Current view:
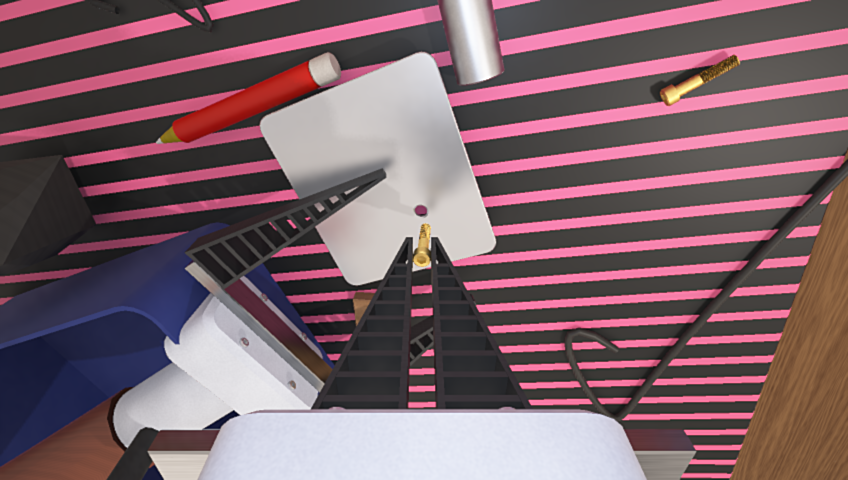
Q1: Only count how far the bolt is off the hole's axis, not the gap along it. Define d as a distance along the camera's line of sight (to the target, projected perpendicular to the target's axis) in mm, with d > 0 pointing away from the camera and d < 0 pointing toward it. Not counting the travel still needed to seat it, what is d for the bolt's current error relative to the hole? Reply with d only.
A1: 1.6
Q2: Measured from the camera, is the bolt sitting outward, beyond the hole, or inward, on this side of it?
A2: Outward
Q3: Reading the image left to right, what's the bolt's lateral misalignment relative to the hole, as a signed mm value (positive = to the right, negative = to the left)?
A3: +4.2 mm
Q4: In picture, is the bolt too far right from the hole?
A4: Yes
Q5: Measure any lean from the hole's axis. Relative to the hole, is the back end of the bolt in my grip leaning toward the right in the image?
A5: Yes
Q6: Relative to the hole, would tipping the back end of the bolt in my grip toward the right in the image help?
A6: No
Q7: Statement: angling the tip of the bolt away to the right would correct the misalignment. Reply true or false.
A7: true
